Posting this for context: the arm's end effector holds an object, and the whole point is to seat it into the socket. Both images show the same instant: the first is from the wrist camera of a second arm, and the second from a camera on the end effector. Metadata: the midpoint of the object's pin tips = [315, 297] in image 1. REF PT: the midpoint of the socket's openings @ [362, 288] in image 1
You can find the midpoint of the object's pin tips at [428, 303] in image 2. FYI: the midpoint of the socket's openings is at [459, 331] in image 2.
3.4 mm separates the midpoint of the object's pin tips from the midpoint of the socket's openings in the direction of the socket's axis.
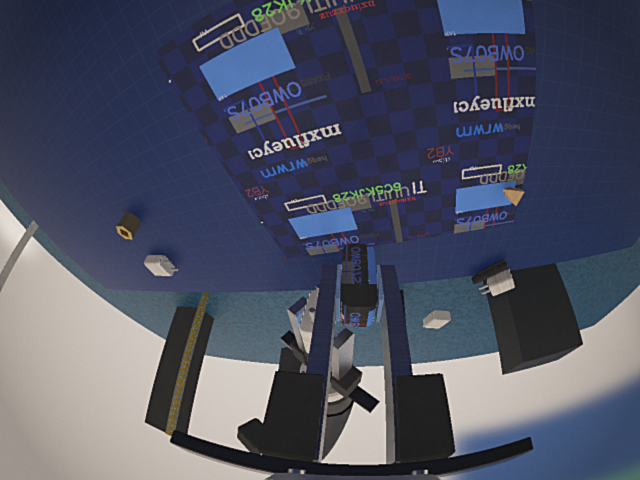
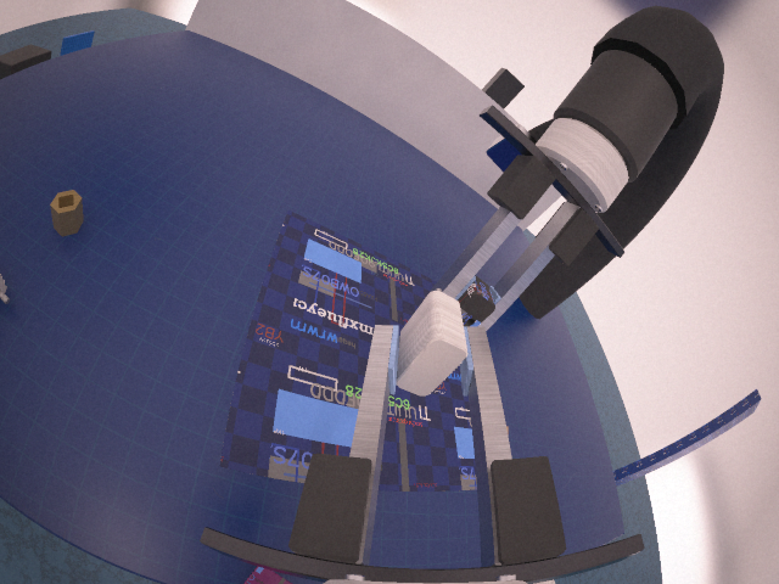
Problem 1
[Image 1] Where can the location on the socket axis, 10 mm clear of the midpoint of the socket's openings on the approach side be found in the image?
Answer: [361, 298]

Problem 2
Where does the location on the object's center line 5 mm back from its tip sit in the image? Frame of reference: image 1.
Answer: [316, 302]

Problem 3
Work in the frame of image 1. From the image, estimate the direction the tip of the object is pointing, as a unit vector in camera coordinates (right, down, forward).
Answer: [-0.07, -0.75, -0.66]

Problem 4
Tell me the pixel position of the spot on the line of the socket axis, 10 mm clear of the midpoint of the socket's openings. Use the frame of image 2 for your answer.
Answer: [461, 342]

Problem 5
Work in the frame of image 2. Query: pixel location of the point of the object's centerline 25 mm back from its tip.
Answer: [429, 331]

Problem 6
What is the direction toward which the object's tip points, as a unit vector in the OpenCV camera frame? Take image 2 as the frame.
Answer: [0.09, -0.53, 0.84]

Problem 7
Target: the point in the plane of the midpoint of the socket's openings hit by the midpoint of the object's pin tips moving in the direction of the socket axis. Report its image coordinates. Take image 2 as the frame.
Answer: [428, 300]

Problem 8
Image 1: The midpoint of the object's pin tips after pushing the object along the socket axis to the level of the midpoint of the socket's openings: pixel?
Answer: [315, 294]

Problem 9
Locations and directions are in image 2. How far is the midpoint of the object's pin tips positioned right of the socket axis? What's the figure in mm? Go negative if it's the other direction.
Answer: -17

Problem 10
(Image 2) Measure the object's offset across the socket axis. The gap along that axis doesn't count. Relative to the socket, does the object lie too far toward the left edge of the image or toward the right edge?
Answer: It lies too far toward the left edge.

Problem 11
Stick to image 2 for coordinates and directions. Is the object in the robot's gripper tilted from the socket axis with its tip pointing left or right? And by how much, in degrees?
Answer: 0.2 deg left

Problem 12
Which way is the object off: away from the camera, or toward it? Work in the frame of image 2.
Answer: toward

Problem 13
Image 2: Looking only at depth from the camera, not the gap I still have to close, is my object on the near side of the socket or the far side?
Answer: It's on the near side.

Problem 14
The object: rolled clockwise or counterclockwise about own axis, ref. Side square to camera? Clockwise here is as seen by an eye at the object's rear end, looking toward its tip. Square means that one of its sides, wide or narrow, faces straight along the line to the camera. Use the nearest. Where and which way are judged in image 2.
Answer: clockwise

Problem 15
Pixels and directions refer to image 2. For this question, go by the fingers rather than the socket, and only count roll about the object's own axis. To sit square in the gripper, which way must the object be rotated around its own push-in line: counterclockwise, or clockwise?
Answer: It must be rotated counterclockwise, by 30.4 degrees.

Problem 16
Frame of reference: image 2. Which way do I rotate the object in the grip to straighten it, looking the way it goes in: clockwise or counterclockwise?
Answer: counterclockwise

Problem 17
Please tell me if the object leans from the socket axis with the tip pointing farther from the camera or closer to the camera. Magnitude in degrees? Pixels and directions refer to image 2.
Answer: 0.5 deg closer

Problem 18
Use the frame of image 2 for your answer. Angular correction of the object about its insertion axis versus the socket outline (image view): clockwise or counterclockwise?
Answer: clockwise
